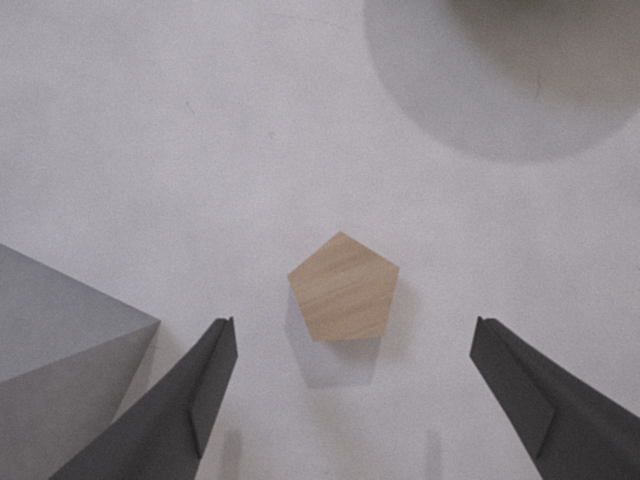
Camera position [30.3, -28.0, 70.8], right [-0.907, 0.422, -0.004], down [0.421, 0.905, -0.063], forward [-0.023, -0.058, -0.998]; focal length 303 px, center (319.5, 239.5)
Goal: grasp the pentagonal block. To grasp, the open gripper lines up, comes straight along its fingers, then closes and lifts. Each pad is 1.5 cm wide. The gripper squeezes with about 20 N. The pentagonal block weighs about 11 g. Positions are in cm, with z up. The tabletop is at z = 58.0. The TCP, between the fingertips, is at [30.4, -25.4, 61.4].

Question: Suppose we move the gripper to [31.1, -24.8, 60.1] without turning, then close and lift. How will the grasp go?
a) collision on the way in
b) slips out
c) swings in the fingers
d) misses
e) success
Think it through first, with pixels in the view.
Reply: Open fingertips: [235, 351] and [444, 351]
Their height above the table: 2.1 cm
Way in: clear.
Between the pads: nothing. They close 0.5 cm short of it.
Answer: d
